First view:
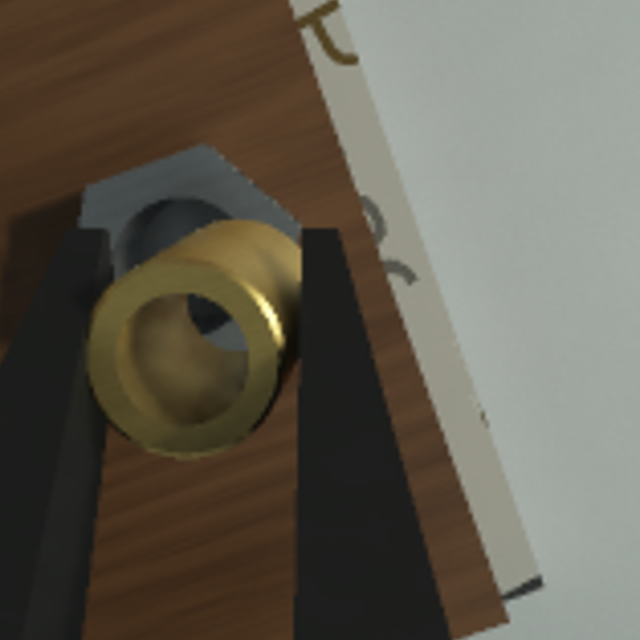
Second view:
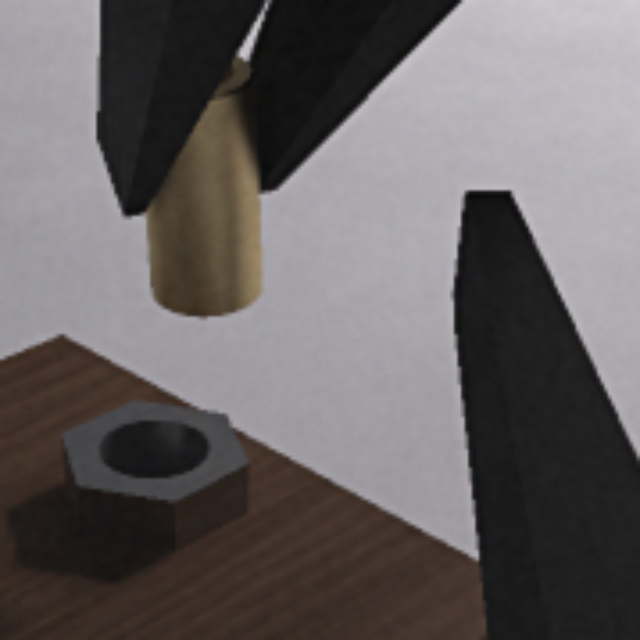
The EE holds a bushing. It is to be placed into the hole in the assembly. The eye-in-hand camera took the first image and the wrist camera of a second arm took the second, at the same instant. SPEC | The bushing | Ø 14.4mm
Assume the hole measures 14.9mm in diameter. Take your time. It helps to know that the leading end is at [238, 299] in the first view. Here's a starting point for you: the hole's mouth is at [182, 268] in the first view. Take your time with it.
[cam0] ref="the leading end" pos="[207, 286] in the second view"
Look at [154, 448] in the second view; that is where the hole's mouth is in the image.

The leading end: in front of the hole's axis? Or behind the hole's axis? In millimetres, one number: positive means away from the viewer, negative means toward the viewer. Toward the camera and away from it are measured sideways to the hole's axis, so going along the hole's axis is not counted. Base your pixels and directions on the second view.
+1.3
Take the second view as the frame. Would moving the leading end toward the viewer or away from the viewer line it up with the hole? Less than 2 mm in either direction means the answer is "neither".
neither
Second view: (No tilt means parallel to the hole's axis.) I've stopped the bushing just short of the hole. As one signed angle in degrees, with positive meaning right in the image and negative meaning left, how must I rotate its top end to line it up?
3°
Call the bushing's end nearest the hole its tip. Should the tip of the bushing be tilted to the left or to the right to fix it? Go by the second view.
The tip should be tilted to the left.
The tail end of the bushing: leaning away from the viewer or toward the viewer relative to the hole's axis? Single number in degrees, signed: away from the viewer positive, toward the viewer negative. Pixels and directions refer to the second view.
-5
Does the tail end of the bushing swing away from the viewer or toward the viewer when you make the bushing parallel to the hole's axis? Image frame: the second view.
away
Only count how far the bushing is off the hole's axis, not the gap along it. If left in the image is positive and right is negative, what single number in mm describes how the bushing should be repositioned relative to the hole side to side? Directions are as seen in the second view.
+7.2 mm
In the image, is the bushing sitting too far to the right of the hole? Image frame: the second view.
Yes
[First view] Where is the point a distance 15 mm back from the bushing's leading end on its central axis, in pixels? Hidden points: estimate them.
[213, 325]
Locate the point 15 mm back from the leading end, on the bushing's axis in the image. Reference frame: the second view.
[201, 183]
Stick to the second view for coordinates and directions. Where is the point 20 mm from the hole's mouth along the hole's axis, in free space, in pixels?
[151, 314]
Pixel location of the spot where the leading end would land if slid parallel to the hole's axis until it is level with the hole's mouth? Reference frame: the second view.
[208, 442]
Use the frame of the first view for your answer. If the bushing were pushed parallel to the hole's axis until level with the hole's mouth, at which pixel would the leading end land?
[251, 282]
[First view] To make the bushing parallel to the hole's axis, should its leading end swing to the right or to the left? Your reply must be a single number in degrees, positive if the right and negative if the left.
-4
